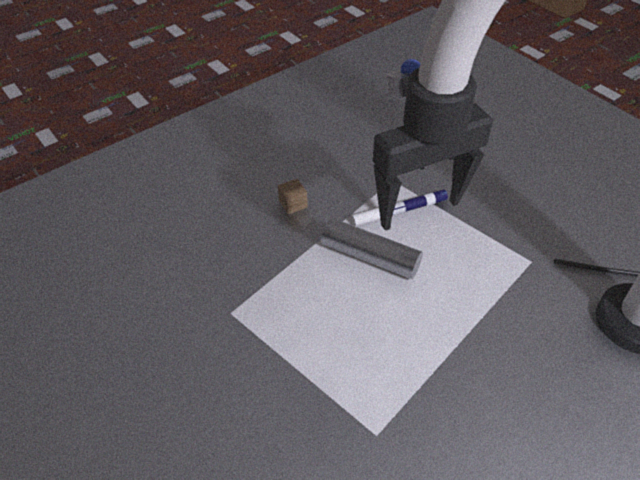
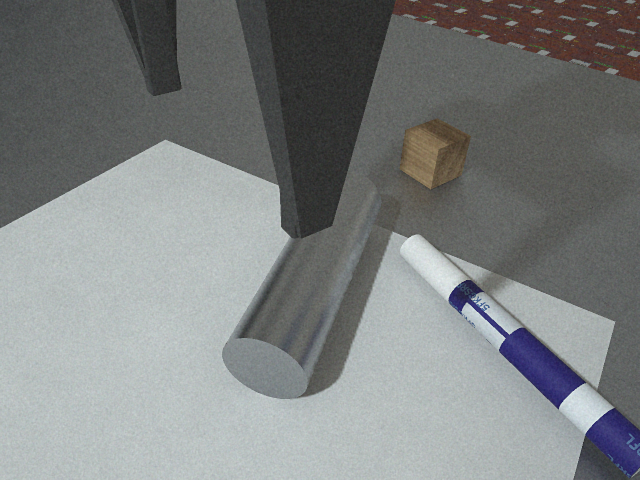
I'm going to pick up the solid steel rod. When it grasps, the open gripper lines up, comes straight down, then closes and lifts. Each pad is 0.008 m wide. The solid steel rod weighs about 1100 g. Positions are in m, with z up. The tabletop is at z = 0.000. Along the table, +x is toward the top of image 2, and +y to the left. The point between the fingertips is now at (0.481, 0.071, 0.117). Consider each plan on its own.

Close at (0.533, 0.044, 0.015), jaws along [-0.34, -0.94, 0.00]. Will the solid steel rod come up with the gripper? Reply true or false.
true

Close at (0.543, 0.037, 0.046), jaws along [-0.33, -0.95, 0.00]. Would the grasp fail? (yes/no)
yes

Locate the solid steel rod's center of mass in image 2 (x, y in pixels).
(315, 268)

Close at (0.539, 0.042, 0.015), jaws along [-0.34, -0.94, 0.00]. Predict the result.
It's held firmly, and lifts cleanly.

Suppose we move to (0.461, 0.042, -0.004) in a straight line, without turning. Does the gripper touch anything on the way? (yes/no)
yes
